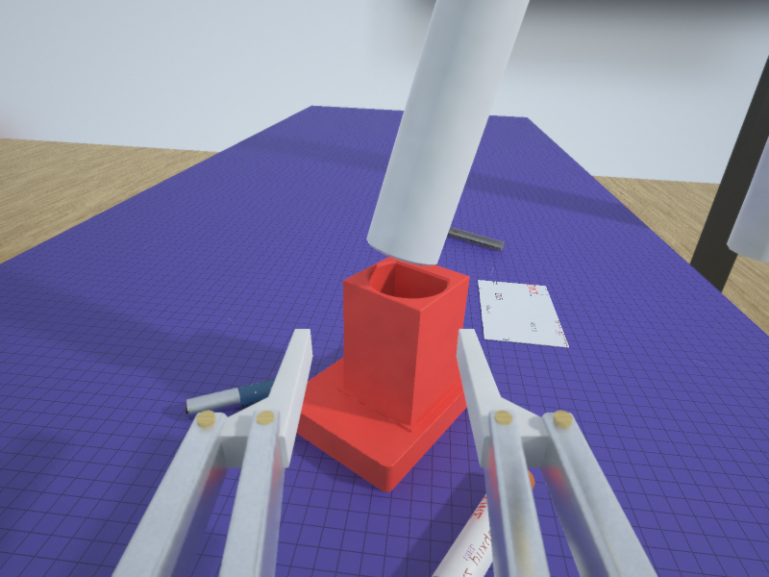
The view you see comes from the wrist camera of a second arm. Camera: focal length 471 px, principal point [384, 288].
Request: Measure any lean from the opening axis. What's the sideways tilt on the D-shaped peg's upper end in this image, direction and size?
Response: Right, 14°
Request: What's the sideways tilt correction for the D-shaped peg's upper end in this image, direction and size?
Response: Left, 14°
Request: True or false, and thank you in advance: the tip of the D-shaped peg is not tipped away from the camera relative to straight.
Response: True
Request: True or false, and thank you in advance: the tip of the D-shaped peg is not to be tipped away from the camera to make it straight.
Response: False
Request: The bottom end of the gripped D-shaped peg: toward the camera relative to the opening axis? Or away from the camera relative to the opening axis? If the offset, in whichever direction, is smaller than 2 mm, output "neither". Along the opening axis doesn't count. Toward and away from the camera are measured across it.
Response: neither
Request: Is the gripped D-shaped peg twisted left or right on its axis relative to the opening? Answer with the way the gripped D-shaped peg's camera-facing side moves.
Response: Left
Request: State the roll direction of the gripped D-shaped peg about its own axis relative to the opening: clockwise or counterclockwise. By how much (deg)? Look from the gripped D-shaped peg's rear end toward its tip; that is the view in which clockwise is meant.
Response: Clockwise, 29 degrees
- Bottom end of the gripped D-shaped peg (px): [402, 251]
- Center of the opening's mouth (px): [407, 277]
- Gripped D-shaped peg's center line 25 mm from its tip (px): [420, 195]
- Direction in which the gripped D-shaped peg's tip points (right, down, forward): [-0.29, 0.90, 0.32]
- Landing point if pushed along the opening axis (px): [401, 278]
